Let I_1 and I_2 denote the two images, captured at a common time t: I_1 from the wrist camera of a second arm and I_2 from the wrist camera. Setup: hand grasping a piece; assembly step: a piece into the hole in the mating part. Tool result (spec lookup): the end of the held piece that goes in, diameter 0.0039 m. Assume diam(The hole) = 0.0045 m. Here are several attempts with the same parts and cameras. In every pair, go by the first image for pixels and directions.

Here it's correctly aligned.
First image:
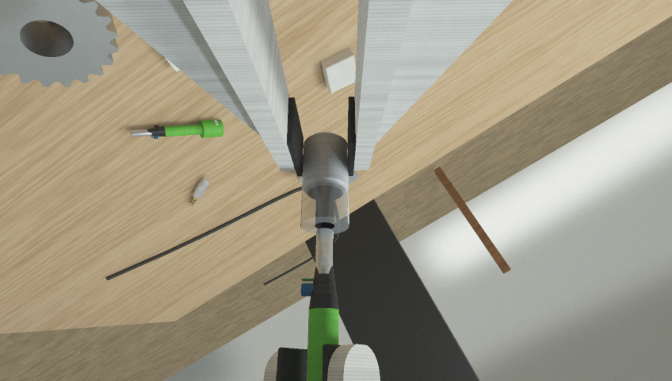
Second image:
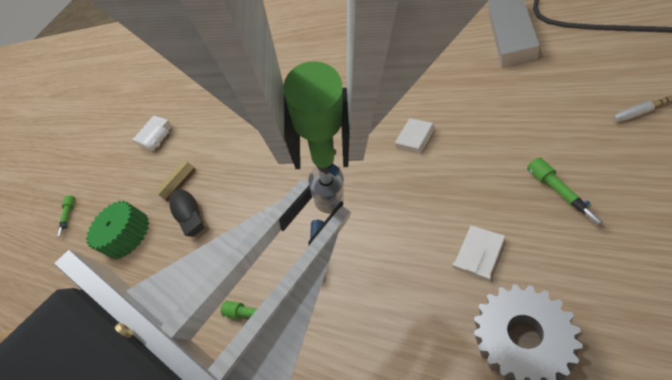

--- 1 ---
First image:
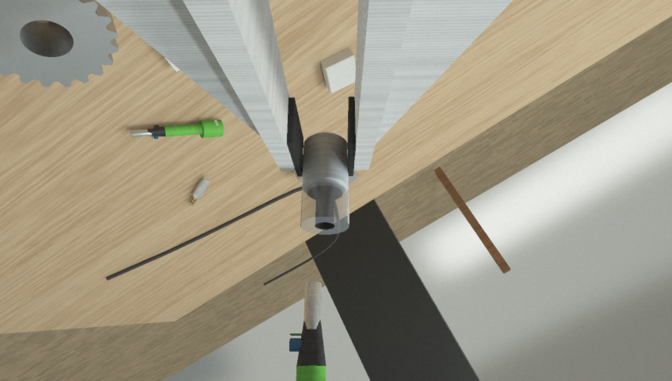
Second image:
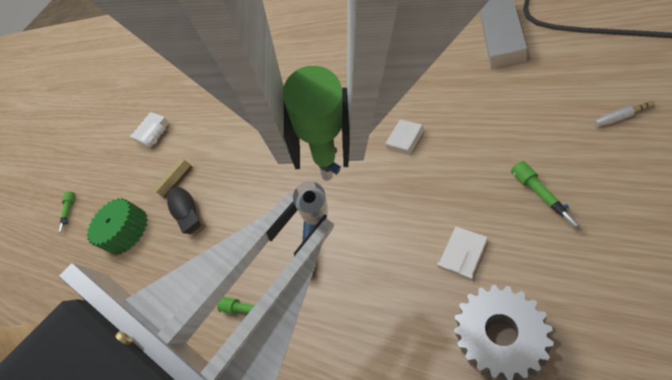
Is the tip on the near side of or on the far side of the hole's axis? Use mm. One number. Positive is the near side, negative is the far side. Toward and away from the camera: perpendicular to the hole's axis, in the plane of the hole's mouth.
-7
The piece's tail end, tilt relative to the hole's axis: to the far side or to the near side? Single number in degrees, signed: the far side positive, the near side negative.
-1
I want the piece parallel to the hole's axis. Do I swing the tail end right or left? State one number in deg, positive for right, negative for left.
0
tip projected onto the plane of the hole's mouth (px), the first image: (314,236)
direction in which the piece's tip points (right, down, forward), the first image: [-0.01, -0.89, 0.46]

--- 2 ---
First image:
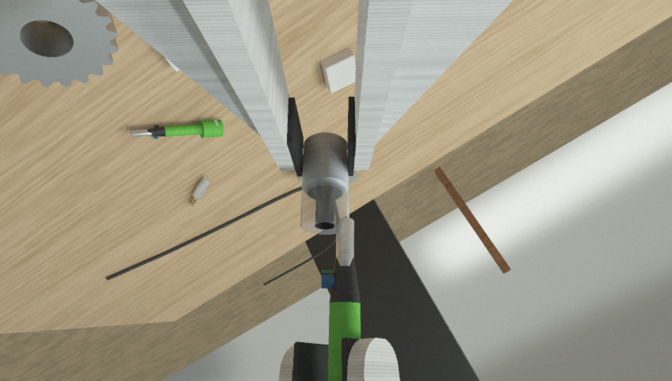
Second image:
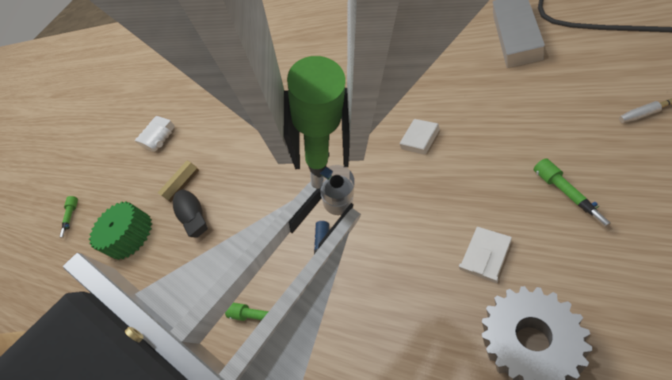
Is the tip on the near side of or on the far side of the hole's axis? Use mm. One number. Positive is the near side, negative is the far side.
4
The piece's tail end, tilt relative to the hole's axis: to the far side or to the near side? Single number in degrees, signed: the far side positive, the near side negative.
5
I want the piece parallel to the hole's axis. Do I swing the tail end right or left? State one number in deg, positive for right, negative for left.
1
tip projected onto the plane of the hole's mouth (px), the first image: (345,218)
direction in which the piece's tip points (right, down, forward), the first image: [0.01, -0.93, 0.37]

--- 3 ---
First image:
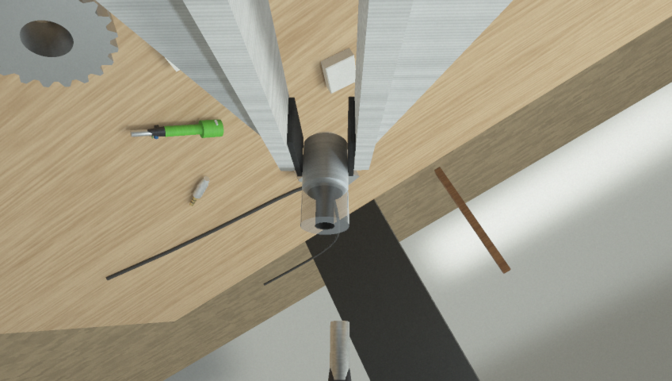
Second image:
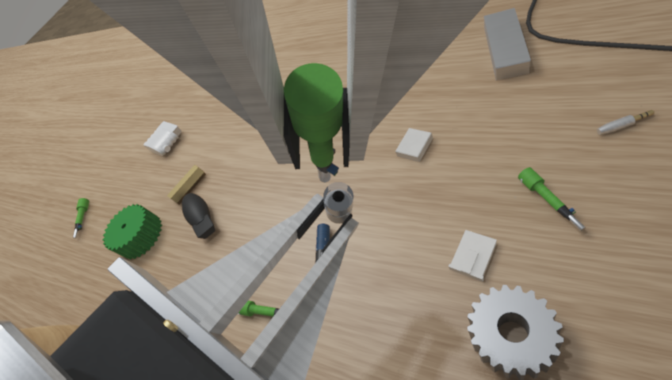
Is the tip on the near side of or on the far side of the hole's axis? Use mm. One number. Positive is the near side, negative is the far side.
2
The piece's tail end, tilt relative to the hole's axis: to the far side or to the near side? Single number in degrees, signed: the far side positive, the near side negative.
0
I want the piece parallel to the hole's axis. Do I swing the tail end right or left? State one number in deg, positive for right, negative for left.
1
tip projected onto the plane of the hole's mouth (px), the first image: (339,222)
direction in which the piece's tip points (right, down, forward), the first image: [0.01, -0.89, 0.46]
